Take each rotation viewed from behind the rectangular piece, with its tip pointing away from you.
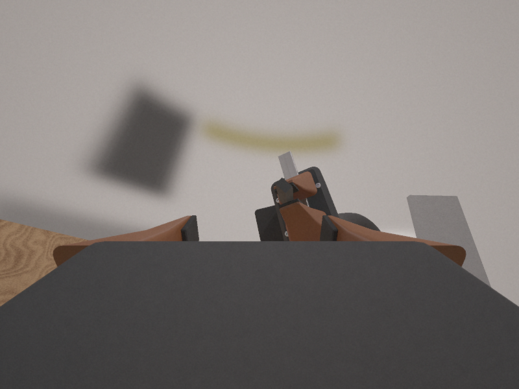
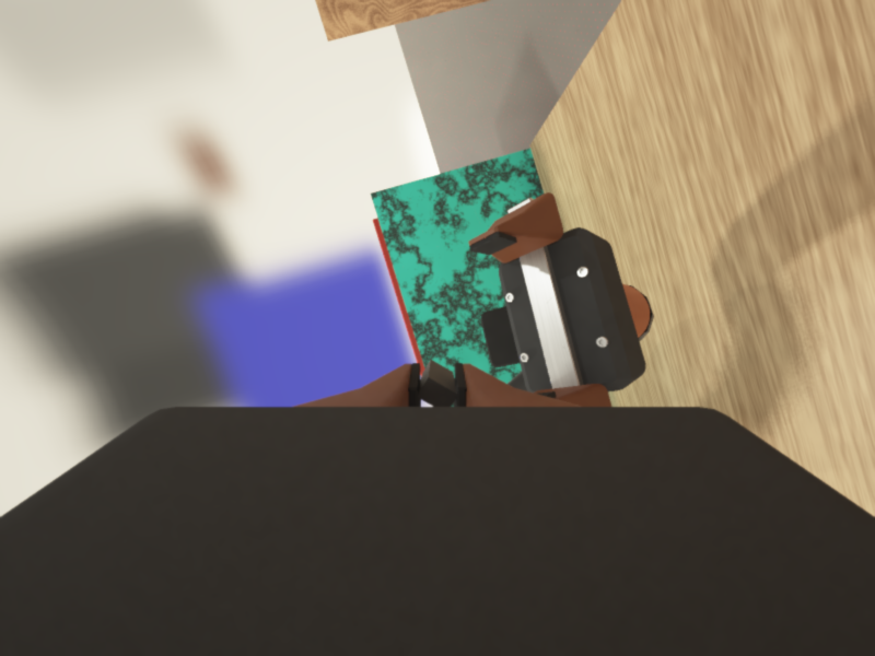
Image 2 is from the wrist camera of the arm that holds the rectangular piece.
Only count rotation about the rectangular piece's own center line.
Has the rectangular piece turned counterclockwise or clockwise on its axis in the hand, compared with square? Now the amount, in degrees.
30° clockwise
